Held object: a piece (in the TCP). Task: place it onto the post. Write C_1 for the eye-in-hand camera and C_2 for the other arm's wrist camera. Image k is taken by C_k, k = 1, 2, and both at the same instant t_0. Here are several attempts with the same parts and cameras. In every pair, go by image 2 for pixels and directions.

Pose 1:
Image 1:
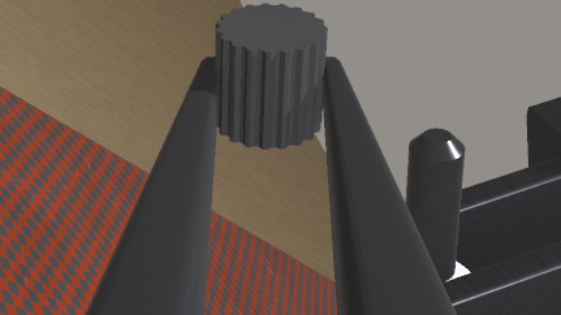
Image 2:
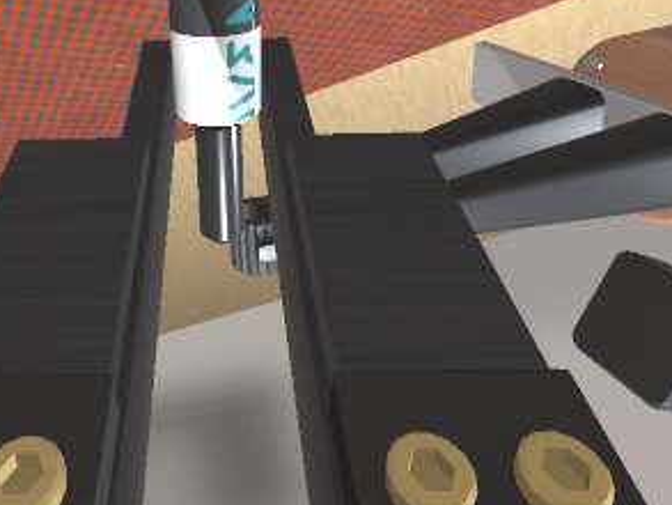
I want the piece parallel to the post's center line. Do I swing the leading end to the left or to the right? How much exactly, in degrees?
2 degrees right
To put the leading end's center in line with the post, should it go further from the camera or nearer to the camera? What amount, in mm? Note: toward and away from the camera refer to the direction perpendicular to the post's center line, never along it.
30 mm nearer
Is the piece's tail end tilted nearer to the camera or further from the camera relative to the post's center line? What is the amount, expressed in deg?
1 degree nearer
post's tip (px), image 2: [222, 237]
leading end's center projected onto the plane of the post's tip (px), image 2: [256, 164]

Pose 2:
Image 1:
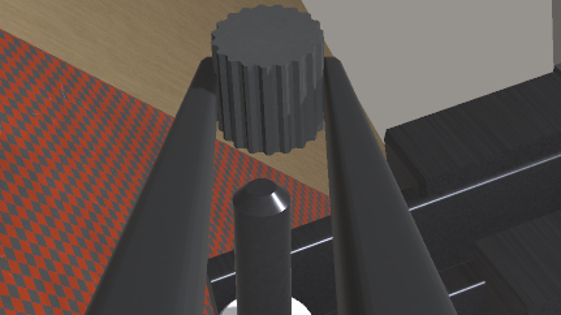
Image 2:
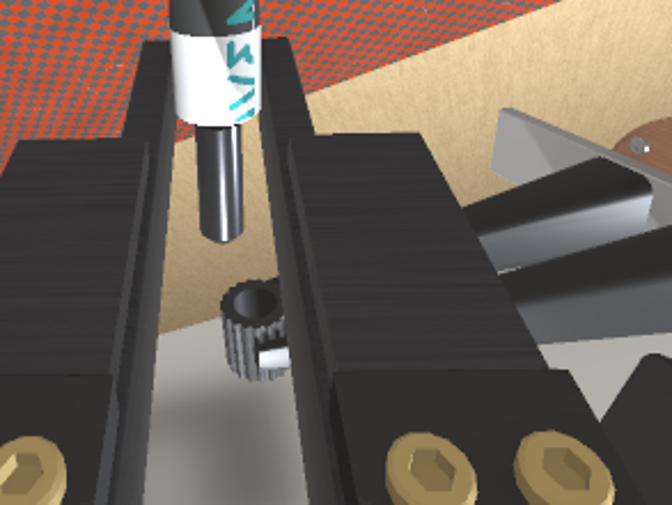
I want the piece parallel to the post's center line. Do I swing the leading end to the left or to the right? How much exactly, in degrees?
4 degrees right
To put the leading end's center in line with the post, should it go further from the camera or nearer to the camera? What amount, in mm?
1 mm nearer
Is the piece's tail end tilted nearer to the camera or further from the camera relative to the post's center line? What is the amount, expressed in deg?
3 degrees further
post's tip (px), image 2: [222, 237]
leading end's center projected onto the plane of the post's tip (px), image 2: [254, 235]

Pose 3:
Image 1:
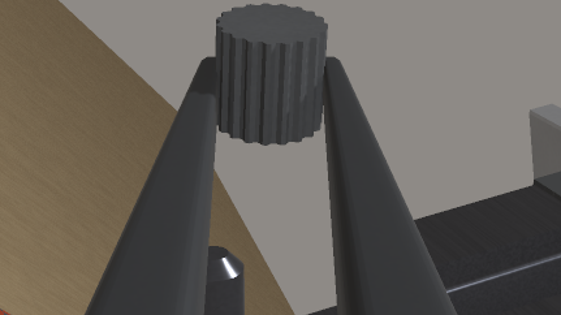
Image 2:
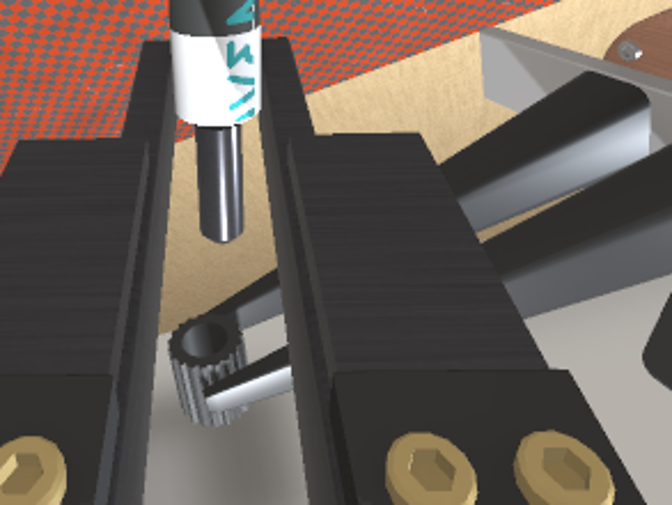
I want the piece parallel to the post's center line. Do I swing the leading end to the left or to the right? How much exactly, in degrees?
7 degrees right
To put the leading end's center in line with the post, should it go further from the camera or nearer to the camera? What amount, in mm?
9 mm further
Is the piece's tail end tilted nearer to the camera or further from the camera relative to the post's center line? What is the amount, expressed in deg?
0 degrees
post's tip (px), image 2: [222, 237]
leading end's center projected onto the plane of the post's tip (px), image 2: [201, 266]

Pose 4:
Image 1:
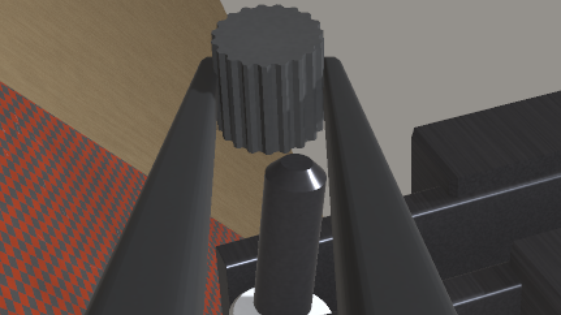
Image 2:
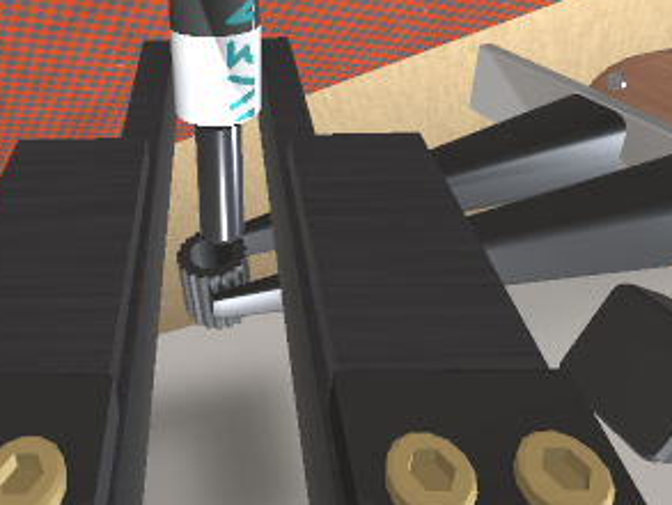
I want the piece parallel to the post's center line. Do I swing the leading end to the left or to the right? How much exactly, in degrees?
5 degrees right
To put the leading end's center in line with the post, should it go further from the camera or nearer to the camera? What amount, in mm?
3 mm nearer
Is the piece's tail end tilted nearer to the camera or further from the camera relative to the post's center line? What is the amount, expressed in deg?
8 degrees further
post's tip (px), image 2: [222, 237]
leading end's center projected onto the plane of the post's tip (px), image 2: [210, 228]
